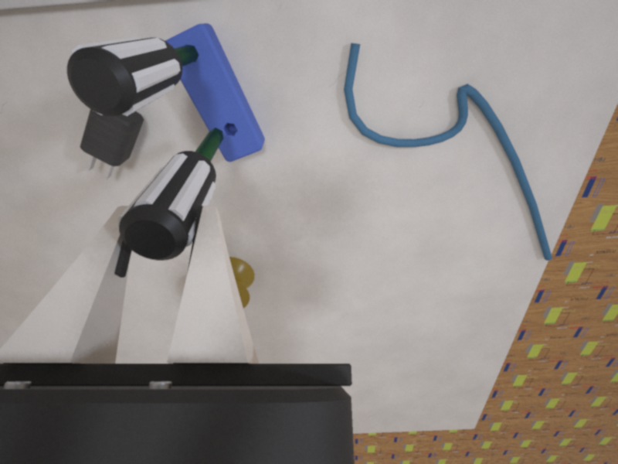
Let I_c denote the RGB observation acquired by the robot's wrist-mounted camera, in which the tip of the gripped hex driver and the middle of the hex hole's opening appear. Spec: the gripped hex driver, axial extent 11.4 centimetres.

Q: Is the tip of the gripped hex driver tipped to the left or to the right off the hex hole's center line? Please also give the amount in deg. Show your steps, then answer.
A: Tip at [216, 134]
50 mm back along its center line: [197, 165]
If it were straight, that would be at [192, 166]
The difference has a component of 4.8 px to the right
At about 2.02 px/mm, that's 4.8 / 2.02 = 2.4 mm
Its rear end leans asin(2.4 / 50) = 3° that way, so its tip points to the left
=> left, 3°
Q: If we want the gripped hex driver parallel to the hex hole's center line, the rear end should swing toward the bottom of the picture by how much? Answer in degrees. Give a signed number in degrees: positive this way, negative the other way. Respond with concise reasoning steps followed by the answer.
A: Tip at [216, 134]
50 mm back along its center line: [197, 165]
If it were straight, that would be at [192, 166]
The difference has a component of 0.7 px toward the top of the picture
At about 1.95 px/mm, that's 0.7 / 1.95 = 0.4 mm
Its rear end leans asin(0.4 / 50) = 0° that way
=> 0
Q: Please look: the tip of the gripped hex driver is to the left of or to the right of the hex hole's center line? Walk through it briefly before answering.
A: Tip at [216, 134], hex hole at [230, 129]
Gap along the axis ≈ 20.3 mm
Pushed straight in, it lands at [223, 125]
Its miss has a component of 5.7 px to the left
Scale that way ≈ 1.47 px/mm
Offset = 5.7 / 1.47 = 3.9 mm
=> left
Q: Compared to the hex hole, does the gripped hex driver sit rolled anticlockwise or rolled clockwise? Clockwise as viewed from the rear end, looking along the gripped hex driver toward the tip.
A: clockwise
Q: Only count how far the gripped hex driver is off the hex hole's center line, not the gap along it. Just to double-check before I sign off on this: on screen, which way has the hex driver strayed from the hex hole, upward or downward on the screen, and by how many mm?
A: Upward, 3.0 mm
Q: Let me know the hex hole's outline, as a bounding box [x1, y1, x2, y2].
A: [223, 123, 236, 136]
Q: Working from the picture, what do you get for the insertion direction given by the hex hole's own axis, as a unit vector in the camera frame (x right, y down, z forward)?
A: [0.00, -0.56, 0.83]
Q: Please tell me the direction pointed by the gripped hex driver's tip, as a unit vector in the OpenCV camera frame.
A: [-0.05, -0.56, 0.83]
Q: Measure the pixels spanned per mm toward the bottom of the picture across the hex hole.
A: 1.5
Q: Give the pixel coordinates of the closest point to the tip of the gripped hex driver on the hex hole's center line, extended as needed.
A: [223, 139]
